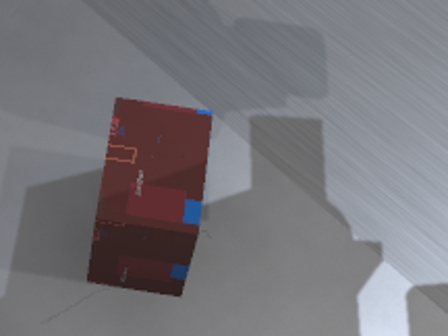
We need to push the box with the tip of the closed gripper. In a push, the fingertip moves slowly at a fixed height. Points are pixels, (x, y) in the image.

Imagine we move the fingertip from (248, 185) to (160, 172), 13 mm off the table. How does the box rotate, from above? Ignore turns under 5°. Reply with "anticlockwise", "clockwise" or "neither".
anticlockwise
